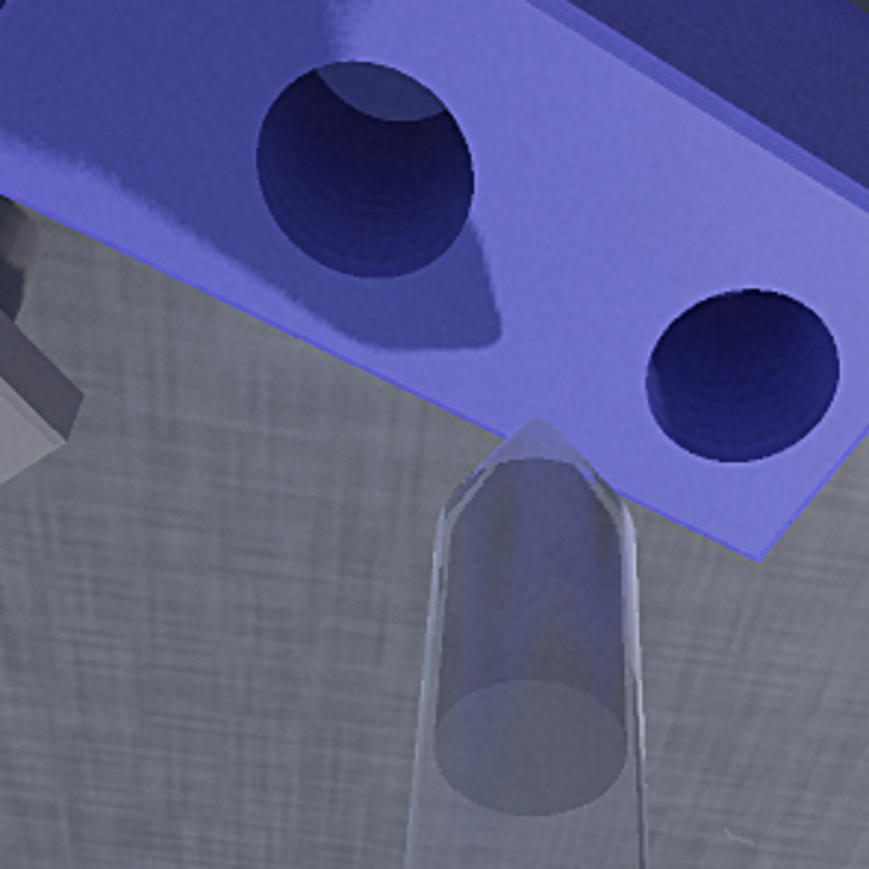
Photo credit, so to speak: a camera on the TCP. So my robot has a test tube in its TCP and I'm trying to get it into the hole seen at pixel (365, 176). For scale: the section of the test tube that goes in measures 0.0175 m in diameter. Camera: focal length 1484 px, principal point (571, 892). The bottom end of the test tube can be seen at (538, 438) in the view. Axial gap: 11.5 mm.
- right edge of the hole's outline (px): (473, 191)
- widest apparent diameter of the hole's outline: 229 px
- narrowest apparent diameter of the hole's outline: 205 px
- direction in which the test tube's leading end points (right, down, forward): [0.00, -0.78, 0.63]
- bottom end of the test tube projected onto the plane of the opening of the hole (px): (539, 370)

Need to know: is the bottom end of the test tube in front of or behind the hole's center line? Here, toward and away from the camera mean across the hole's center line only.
behind

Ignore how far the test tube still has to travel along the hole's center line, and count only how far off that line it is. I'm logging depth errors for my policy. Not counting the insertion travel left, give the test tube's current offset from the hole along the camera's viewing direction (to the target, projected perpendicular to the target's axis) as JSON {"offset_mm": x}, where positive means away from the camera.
{"offset_mm": 17}
